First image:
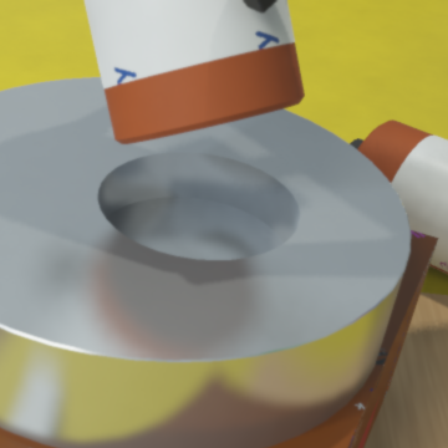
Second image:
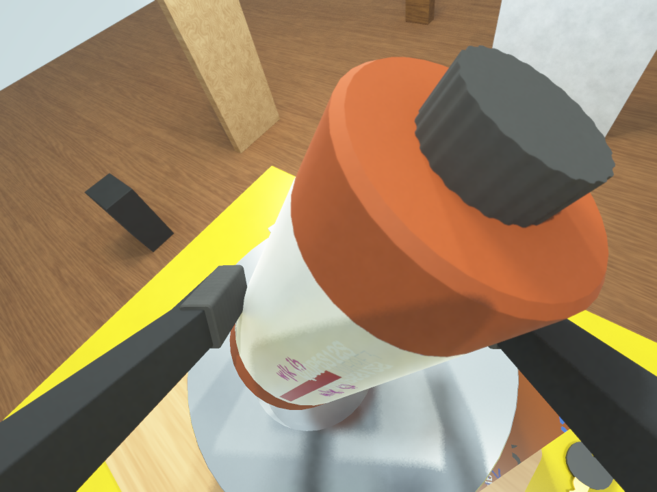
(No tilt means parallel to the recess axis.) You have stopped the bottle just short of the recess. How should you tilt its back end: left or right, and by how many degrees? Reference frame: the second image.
Left, 32°

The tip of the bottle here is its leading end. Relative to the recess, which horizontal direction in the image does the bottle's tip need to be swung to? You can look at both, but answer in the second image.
Right

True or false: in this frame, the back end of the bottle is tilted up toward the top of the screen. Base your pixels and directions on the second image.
False

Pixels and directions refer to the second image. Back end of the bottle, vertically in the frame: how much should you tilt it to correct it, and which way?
2°, up

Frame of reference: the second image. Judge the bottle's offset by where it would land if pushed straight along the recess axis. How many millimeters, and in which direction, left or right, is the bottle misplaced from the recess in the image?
0.9 mm, left

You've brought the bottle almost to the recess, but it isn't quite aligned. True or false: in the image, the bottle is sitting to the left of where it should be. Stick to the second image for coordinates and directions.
True

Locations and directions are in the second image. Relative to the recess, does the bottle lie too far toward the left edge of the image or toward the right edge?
It lies too far toward the left edge.

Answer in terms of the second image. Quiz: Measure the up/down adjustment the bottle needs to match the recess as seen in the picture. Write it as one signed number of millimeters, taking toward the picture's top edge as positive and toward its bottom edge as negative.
-1.2 mm
